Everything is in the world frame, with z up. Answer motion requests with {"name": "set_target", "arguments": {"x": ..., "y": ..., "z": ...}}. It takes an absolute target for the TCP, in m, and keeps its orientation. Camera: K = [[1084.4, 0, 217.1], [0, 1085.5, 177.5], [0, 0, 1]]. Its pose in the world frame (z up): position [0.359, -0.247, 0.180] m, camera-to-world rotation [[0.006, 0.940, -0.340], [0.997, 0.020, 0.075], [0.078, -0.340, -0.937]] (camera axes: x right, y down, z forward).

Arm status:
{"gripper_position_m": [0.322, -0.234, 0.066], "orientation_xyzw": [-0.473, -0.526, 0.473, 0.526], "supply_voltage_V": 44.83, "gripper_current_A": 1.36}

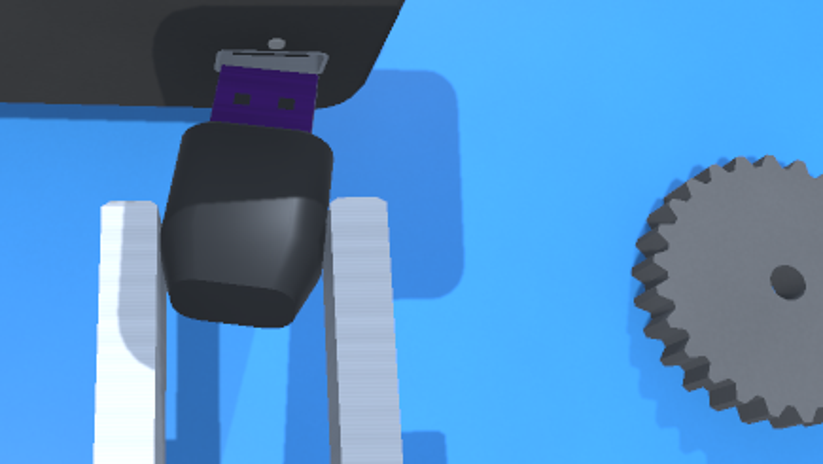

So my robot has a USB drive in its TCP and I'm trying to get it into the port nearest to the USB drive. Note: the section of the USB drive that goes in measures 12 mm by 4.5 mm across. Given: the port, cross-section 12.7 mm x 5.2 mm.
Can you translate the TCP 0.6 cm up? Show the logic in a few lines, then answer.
Now at [0.322, -0.234, 0.066]
Move by [0.000, 0.000, 0.006]
x: 0.322 + 0.000 = 0.322
y: -0.234 + 0.000 = -0.234
z: 0.066 + 0.006 = 0.072
=> {"name": "set_target", "arguments": {"x": 0.322, "y": -0.234, "z": 0.072}}

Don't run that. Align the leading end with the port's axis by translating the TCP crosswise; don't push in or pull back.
{"name": "set_target", "arguments": {"x": 0.322, "y": -0.234, "z": 0.066}}

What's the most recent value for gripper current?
1.36 A
